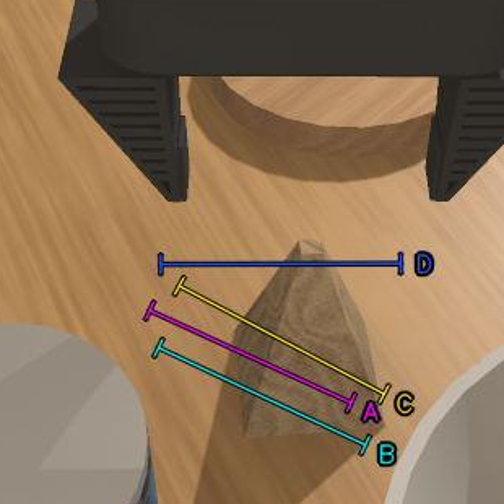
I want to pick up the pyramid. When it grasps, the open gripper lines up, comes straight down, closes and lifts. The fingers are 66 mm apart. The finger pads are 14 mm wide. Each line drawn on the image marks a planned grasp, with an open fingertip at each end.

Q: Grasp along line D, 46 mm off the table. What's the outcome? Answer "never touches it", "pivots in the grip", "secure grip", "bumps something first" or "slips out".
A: secure grip
